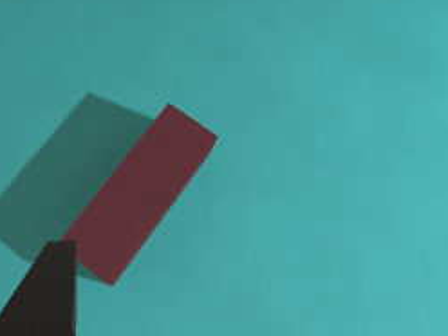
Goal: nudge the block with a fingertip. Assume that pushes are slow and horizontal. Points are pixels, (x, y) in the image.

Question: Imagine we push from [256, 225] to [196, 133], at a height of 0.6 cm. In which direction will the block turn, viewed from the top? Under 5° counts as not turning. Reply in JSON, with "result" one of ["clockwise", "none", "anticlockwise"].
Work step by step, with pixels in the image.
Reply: In the image, it goes mostly up.
The center of mass is at [140, 194].
The push's line passes right of the center of mass.
Pushing up, right of the center of mass, turns it counterclockwise.
Answer: {"result": "anticlockwise"}
